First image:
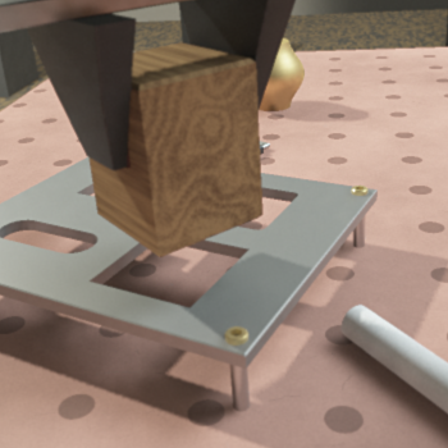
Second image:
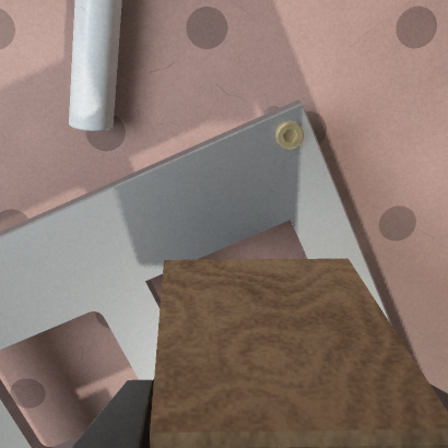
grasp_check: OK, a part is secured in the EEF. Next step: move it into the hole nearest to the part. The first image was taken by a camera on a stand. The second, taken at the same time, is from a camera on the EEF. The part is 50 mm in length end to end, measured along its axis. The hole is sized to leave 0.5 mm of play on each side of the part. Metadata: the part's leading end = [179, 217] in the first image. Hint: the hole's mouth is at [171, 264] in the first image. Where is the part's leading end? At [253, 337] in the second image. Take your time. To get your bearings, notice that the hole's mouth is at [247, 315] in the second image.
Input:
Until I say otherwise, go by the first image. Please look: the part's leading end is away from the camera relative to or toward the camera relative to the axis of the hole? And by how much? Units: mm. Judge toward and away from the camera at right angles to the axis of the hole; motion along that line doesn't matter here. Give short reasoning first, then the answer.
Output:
The first image: leading end at [179, 217], hole at [171, 264]
The second image: leading end at [253, 337], hole at [247, 315]
Let g be the gap along the axis, d the offset away from the first image's camera, and s the offset to the right in the first image
s ≈ 4.2 mm
In the first image it looks 14.3 mm out along the axis: 0.87 g + 0.5 d - 0.01 s = 14.3
In the second image it looks 0.1 mm across the axis (right is positive): -0.66 d - 0.75 s = 0.1
Solving: g = 19.3 mm, d = -4.9 mm
Answer: Toward, 4.9 mm
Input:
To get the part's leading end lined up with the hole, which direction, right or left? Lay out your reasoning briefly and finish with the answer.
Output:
Leading end at [179, 217], hole at [171, 264]
Gap along the axis ≈ 19.3 mm
Pushed straight in, it lands at [184, 270]
Its miss has a component of 12.7 px right
Scale that way ≈ 3.05 px/mm
Offset = 12.7 / 3.05 = 4.2 mm
Answer: Left
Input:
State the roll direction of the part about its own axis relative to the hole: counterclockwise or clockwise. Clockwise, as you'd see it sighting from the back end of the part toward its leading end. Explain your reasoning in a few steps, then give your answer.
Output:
Across its leading end, its midline runs from [130, 236] to [224, 201]
Matched to the hole, that would run from [147, 242] to [207, 195]
So it's rolled about 24° clockwise
Answer: Clockwise
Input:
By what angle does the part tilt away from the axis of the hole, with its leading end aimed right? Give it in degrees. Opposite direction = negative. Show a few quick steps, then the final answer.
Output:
Leading end at [179, 217]
30 mm back along its center line: [169, 127]
If it were straight, that would be at [169, 127]
The difference has a component of 0.0 px right
At about 3.39 px/mm, that's 0.0 / 3.39 = 0.0 mm
Its back end leans asin(0.0 / 30) = 0° that way
Answer: 0
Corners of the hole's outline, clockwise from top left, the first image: [88, 281], [156, 229], [249, 249], [190, 308]
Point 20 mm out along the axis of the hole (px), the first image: [165, 210]
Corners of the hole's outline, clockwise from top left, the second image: [145, 281], [290, 219], [346, 347], [208, 402]
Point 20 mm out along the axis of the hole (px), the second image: [258, 364]
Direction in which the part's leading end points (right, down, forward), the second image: [-0.02, -0.25, 0.97]
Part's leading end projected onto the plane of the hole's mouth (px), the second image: [243, 292]
